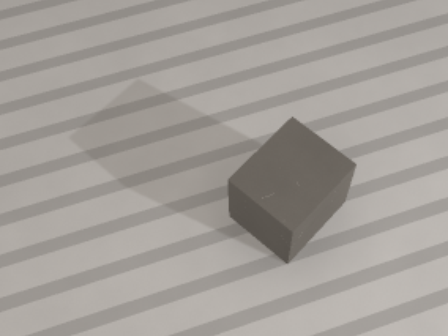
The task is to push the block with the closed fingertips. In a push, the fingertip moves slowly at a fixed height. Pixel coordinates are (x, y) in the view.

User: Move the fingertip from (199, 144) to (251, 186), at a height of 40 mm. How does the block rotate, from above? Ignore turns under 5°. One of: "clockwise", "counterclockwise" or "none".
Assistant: counterclockwise

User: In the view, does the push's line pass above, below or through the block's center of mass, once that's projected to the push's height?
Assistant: Below it

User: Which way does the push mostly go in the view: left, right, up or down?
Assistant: right
